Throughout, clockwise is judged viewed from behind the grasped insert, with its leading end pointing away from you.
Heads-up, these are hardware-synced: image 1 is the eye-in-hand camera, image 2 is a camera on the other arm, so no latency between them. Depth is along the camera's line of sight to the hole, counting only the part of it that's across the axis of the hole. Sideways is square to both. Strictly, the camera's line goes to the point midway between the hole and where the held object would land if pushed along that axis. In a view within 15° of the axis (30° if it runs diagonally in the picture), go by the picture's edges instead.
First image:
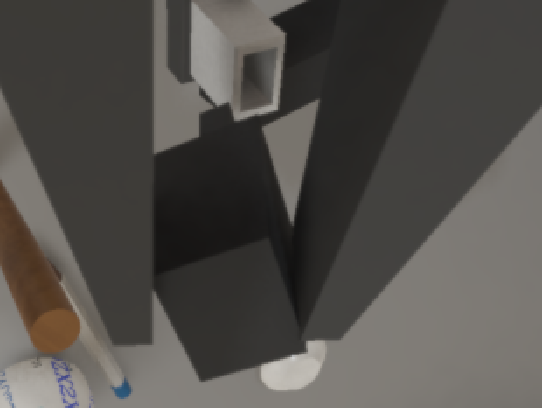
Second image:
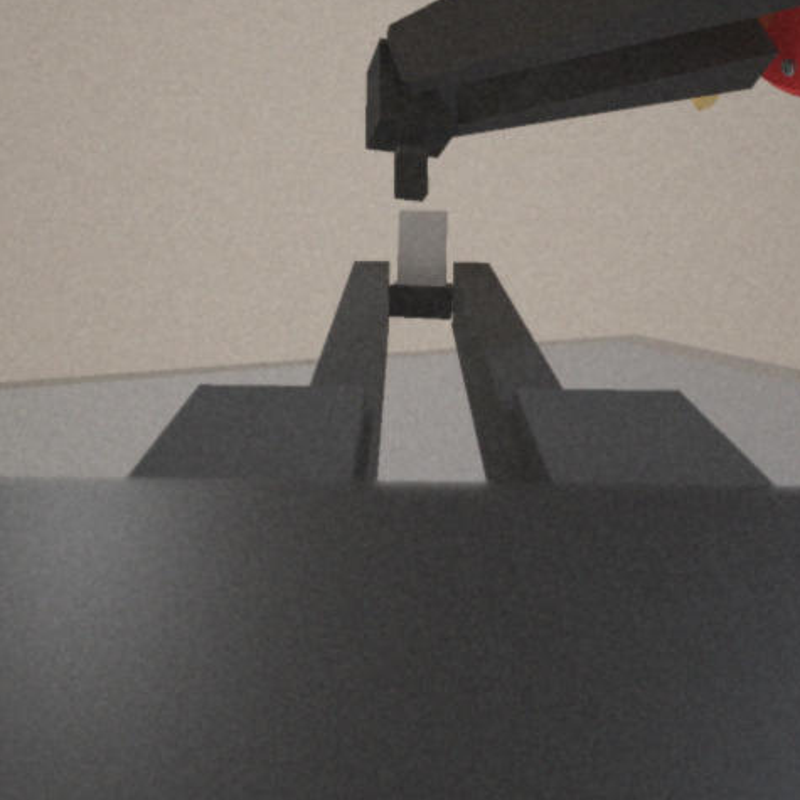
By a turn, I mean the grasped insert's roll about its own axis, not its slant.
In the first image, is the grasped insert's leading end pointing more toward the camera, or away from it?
away
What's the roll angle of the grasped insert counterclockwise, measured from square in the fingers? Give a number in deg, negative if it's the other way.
+22
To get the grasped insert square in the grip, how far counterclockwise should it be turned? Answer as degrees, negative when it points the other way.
-22
